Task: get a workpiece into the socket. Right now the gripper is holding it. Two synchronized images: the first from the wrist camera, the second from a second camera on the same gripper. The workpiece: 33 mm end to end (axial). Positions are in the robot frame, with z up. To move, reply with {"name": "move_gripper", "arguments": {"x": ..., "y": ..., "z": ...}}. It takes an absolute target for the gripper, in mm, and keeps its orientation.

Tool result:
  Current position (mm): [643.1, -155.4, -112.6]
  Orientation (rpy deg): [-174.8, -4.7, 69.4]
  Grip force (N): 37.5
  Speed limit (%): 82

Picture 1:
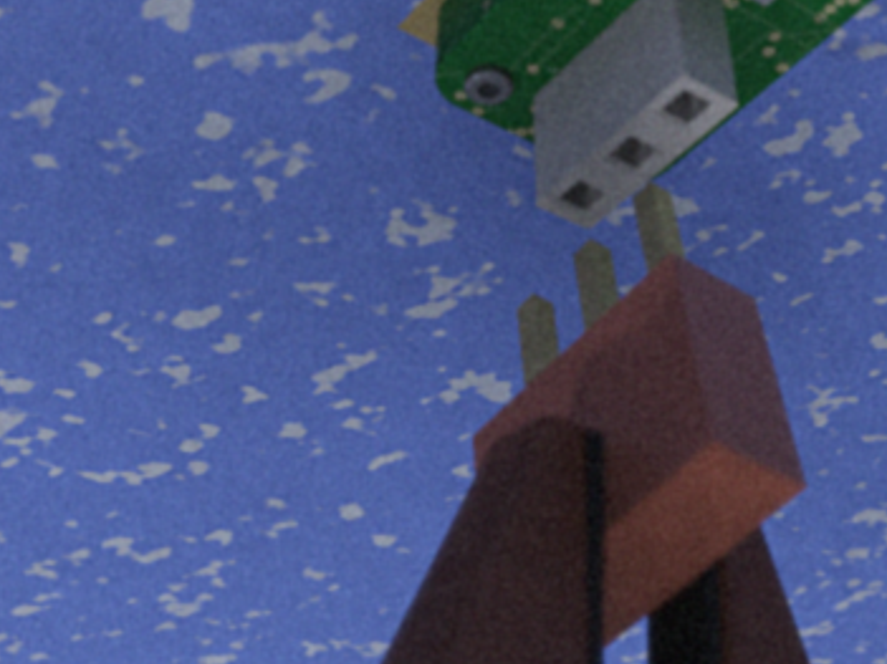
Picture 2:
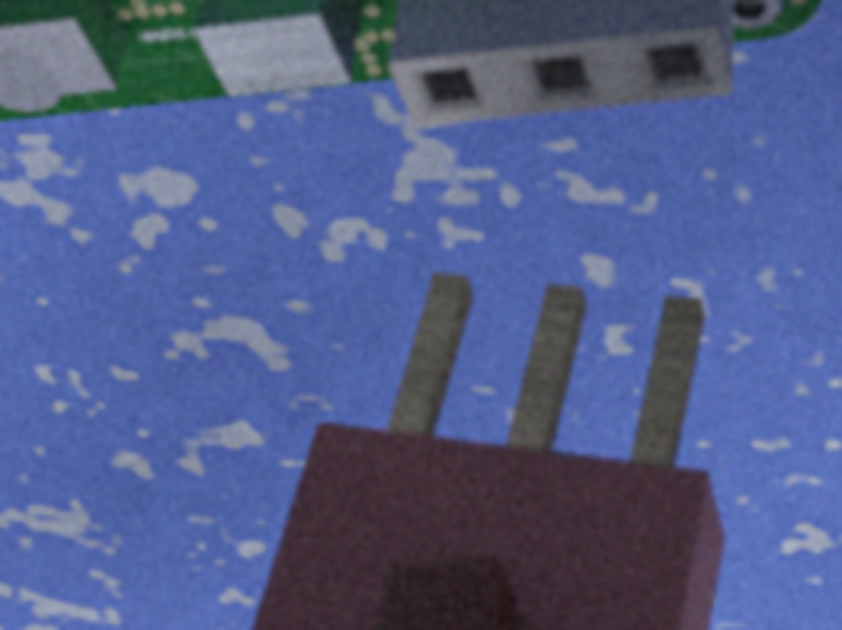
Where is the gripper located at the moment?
[643.1, -155.4, -112.6]
